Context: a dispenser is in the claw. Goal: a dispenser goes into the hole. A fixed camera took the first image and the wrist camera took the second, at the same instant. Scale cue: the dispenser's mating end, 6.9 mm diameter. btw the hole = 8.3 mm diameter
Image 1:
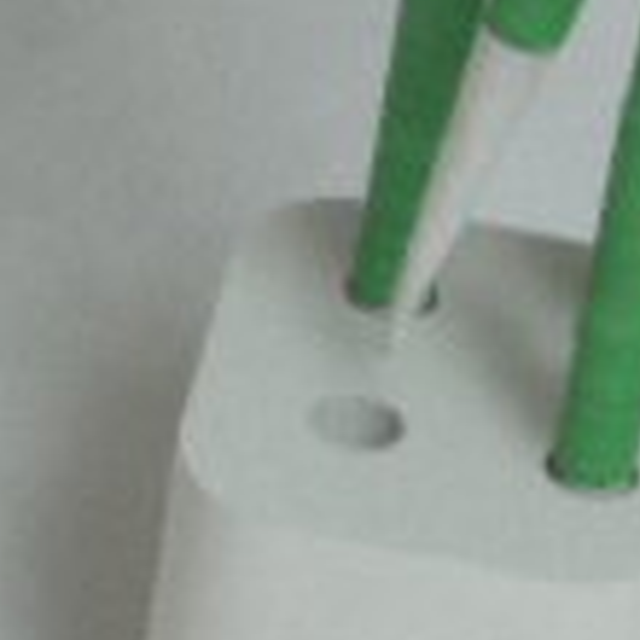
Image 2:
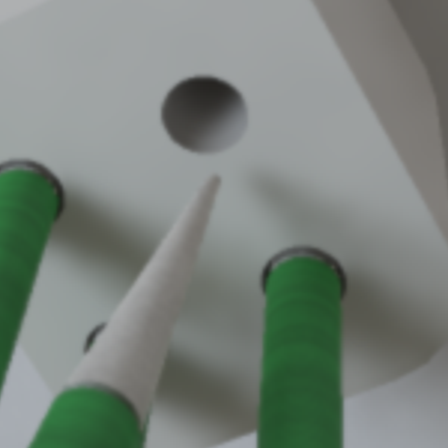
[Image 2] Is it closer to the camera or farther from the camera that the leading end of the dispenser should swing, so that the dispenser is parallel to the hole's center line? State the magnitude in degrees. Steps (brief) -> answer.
Leading end at (213, 180)
30 mm back along its center line: (118, 377)
If it were straight, that would be at (189, 368)
The difference has a component of 25.0 px farther from the camera
At about 10.69 px/mm, that's 25.0 / 10.69 = 2.3 mm
Its rear end leans asin(2.3 / 30) = 4° that way, so its leading end points closer to the camera
So: 4° farther

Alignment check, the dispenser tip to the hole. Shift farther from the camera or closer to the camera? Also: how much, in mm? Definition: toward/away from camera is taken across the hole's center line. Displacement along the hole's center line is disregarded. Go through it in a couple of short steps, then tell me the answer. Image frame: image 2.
Image 2: leading end at (213, 180), hole at (204, 115)
Image 1: leading end at (384, 351), hole at (356, 422)
Let g be the gap along the axis, d the offset away from image 2's camera, and s the offset to the right in image 2
s ≈ 1.7 mm
In image 2 it looks 5.9 mm out along the axis: 0.45 g + 0.89 d - 0.01 s = 5.9
In image 1 it looks 6.4 mm out along the axis: 0.82 g + 0.44 d + 0.35 s = 6.4
Solving: g = 4.8 mm, d = 4.2 mm
So: 4.2 mm closer

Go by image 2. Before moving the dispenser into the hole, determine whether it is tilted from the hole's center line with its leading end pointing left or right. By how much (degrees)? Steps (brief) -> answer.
Leading end at (213, 180)
30 mm back along its center line: (118, 377)
If it were straight, that would be at (189, 368)
The difference has a component of 69.6 px left
At about 12.97 px/mm, that's 69.6 / 12.97 = 5.4 mm
Its rear end leans asin(5.4 / 30) = 10° that way, so its leading end points right
So: 10° right

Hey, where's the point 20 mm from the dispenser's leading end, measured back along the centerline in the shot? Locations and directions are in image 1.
(462, 170)

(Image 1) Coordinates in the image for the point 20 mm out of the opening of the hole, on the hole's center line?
(390, 226)

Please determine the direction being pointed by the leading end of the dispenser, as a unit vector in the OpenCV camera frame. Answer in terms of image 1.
[-0.28, 0.66, 0.70]

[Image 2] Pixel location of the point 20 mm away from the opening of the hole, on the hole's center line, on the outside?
(188, 221)

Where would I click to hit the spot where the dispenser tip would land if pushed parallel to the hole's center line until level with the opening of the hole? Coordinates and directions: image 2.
(217, 156)

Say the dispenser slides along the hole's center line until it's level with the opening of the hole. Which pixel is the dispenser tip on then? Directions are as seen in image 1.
(375, 396)

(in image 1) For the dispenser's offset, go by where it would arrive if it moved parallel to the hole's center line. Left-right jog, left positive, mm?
1.3 mm
